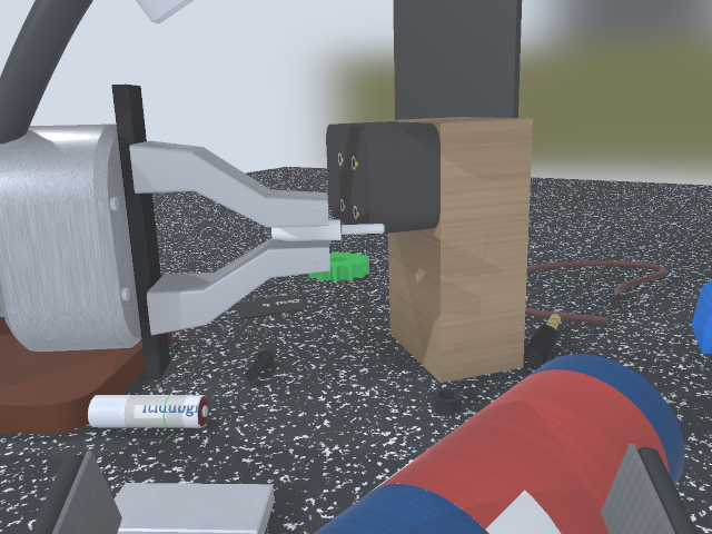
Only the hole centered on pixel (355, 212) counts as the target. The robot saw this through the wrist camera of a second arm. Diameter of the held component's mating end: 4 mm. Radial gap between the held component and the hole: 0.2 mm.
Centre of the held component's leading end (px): x=384, y=228
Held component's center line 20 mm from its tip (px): x=335, y=230
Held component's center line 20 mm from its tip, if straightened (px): x=337, y=233
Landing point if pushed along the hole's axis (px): x=388, y=228
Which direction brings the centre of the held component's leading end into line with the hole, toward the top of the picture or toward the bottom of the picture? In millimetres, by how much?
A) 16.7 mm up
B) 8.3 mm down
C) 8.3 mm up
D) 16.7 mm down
C
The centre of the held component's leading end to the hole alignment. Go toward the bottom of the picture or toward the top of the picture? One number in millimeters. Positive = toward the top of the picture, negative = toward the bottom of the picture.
+8.3
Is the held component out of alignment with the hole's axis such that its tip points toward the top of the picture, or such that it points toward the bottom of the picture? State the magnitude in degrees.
4 deg down
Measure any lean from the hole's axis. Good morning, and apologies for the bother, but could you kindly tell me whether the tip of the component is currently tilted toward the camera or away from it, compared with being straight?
Toward
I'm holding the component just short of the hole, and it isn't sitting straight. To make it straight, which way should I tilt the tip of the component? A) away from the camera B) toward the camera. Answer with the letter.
A
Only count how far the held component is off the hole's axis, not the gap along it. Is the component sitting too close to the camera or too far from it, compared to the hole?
Too close
